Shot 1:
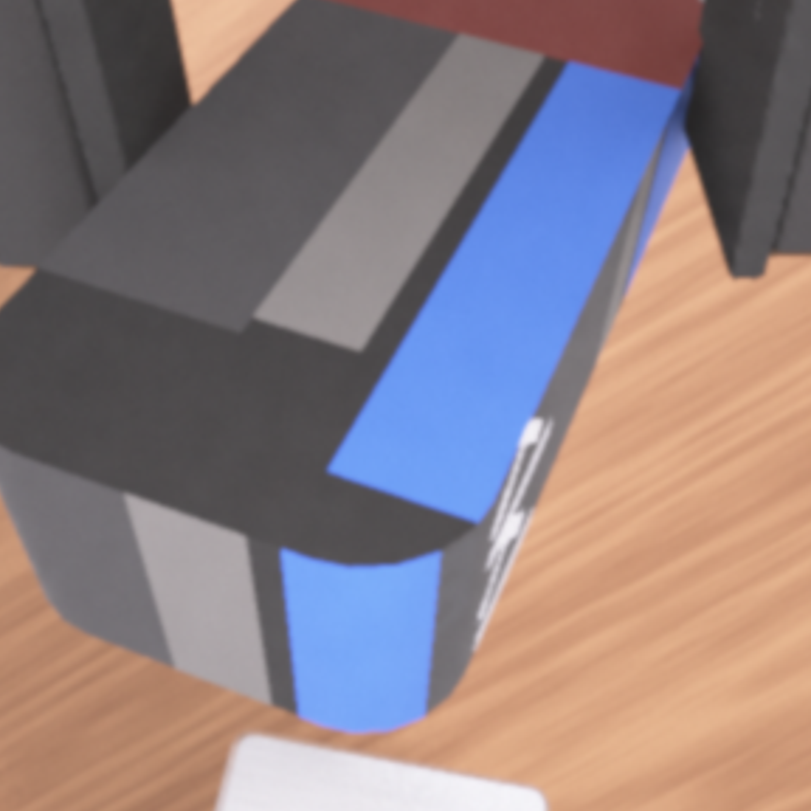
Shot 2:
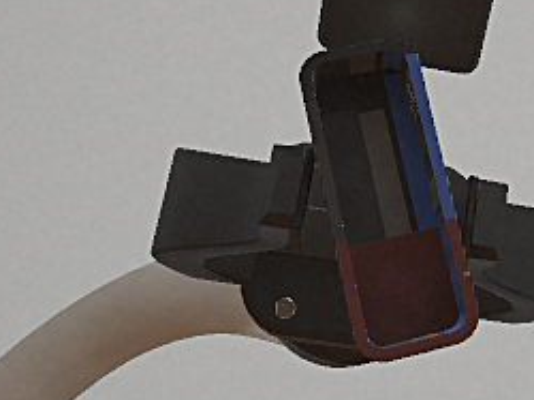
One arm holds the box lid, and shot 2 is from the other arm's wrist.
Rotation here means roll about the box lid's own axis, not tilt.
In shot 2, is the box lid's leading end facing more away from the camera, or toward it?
Toward

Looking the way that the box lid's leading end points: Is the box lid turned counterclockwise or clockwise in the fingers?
Clockwise
